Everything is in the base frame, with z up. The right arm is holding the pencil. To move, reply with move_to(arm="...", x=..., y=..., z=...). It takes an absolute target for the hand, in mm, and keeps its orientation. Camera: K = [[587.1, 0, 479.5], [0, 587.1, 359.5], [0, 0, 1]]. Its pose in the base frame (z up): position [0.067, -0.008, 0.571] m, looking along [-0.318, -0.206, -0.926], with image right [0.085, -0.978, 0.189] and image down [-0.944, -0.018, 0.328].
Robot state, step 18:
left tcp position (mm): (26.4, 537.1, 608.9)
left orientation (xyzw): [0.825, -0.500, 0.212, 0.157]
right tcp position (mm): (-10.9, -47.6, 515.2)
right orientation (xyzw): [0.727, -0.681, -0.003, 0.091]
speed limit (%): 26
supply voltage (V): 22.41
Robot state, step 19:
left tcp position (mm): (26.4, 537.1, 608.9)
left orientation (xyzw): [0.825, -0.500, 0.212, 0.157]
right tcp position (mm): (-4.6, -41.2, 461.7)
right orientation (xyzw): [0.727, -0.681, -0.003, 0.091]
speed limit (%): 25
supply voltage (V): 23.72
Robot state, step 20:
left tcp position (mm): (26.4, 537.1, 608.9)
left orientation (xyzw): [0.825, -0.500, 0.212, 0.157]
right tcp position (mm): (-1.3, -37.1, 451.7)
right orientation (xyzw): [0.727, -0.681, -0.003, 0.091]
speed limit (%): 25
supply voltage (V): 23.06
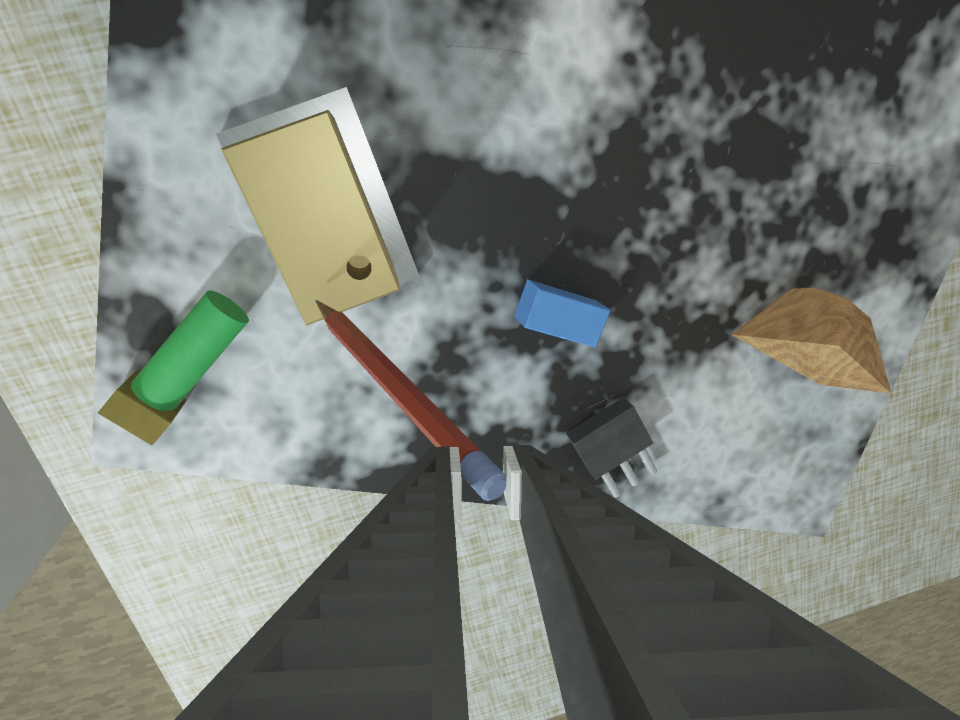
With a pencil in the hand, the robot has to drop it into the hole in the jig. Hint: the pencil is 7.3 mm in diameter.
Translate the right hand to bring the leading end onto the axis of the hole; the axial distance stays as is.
move_to(arm="right", x=10.5, y=-51.7, z=451.7)
